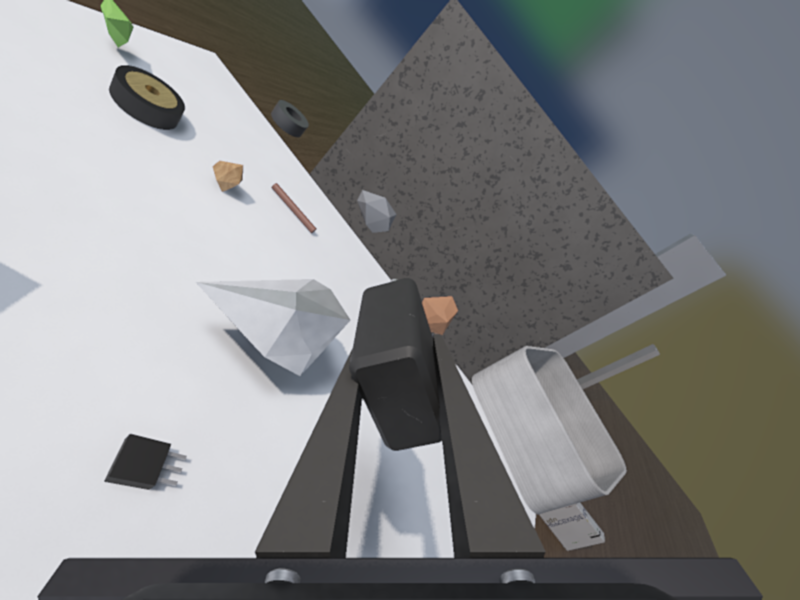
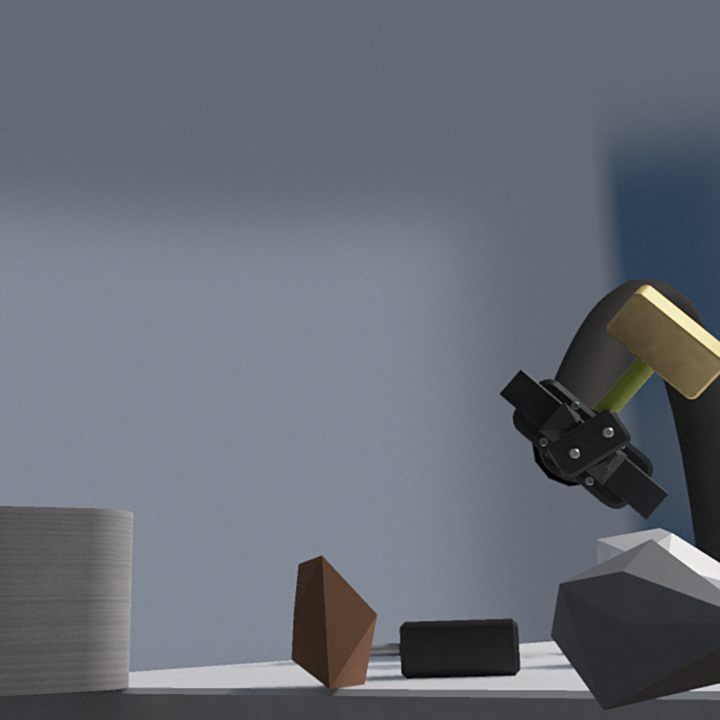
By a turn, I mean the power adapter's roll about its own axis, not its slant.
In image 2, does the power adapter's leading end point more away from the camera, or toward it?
toward

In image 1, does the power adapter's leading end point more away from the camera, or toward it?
away

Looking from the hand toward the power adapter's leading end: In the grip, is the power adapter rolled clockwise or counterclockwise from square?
counterclockwise
